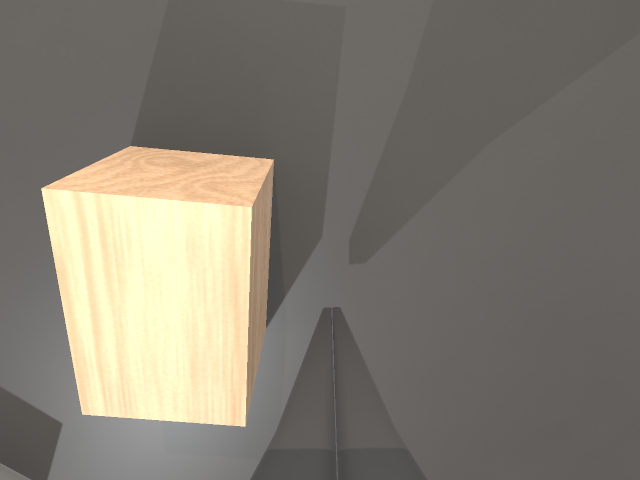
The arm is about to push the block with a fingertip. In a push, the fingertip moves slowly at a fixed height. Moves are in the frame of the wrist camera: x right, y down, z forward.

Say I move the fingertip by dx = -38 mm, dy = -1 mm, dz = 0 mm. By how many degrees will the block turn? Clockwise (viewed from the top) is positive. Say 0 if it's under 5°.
37
